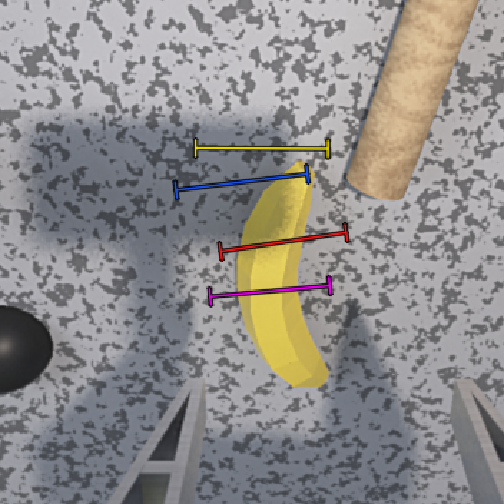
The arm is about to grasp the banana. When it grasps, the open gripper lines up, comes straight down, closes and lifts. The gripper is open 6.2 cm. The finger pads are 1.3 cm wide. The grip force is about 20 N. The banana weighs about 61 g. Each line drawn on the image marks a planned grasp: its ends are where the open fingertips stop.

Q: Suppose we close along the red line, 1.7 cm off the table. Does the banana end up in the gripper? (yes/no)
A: no
